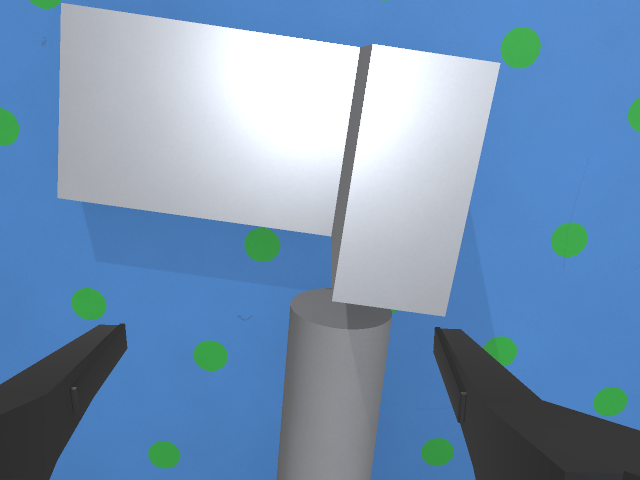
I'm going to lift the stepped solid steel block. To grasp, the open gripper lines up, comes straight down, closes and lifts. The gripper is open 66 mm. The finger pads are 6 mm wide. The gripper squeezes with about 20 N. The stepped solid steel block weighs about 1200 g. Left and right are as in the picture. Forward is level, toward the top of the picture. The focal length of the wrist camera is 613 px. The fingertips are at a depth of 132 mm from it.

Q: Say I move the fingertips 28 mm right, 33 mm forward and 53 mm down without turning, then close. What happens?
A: It's held firmly, and lifts cleanly.

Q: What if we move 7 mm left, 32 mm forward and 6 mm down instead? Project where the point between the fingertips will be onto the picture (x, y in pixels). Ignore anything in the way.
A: (244, 185)

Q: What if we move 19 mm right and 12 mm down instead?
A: (363, 316)

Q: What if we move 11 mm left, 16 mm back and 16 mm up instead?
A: (221, 446)

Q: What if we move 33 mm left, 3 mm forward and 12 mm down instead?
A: (140, 302)

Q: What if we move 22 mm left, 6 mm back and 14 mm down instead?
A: (192, 333)

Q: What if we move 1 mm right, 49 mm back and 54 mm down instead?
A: (298, 402)

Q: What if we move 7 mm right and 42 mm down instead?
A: (315, 271)

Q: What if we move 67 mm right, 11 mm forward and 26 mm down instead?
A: (557, 254)
